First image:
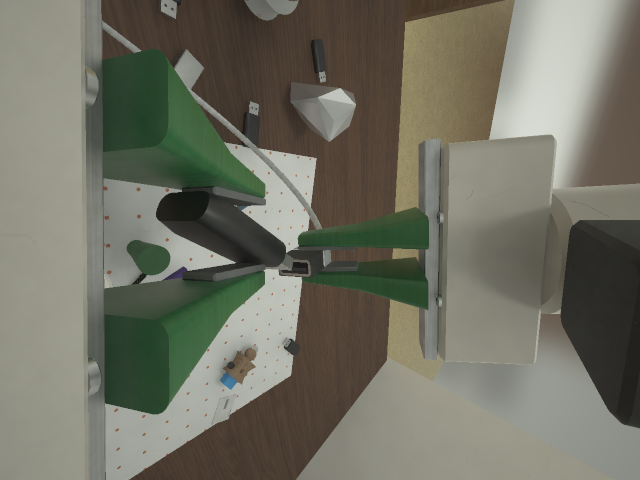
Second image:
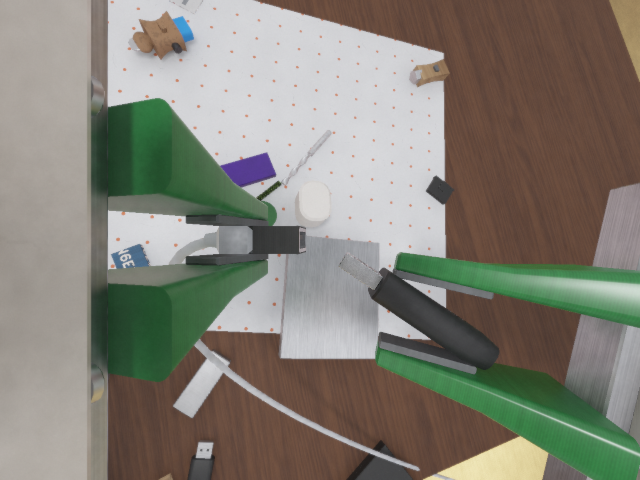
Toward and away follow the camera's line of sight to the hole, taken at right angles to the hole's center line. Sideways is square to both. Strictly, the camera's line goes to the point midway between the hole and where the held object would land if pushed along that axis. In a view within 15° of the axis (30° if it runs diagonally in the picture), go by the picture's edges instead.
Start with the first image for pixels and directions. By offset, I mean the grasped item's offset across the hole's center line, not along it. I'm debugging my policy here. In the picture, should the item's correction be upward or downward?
Downward
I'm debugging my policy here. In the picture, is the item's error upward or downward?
Upward
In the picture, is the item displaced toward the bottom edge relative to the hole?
No
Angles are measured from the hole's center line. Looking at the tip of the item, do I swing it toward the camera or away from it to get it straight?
Toward
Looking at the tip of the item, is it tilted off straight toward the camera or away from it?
Away
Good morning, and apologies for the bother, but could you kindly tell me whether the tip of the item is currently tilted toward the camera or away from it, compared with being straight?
Away
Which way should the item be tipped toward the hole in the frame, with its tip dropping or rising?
rising
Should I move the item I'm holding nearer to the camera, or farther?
I should move it farther.
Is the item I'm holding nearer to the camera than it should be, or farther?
It's nearer than it should be.
